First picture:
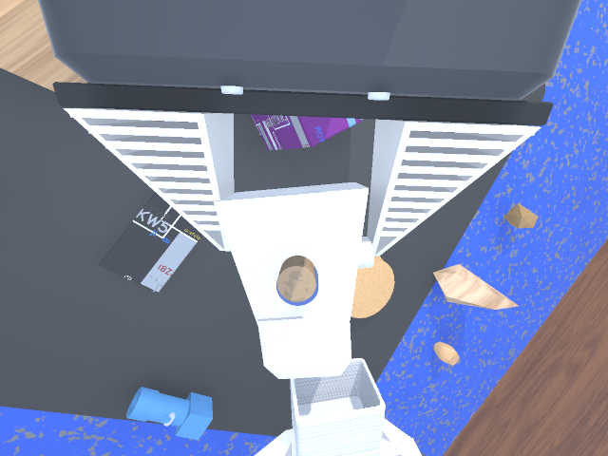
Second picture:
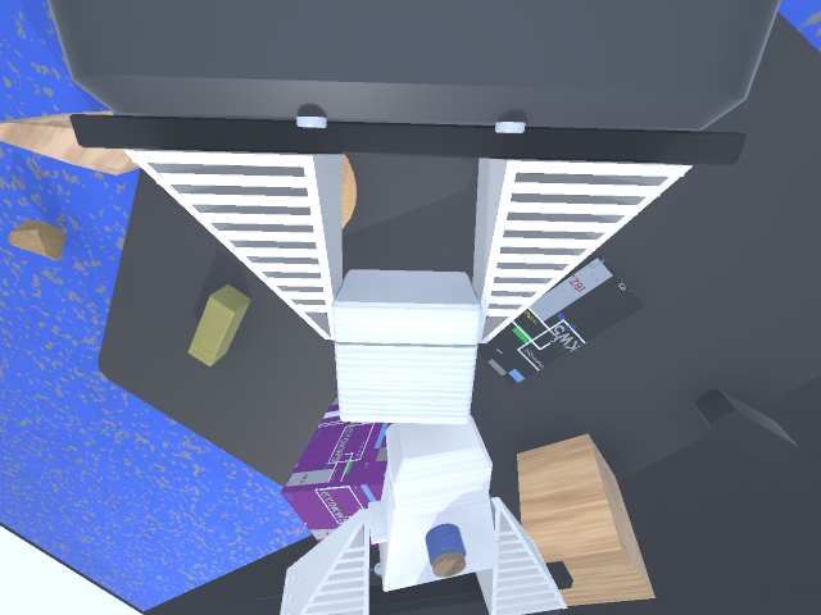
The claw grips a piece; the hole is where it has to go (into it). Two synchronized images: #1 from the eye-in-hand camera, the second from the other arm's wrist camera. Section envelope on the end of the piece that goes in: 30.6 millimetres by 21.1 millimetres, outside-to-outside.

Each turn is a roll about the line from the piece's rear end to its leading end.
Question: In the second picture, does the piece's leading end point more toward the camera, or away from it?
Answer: Toward
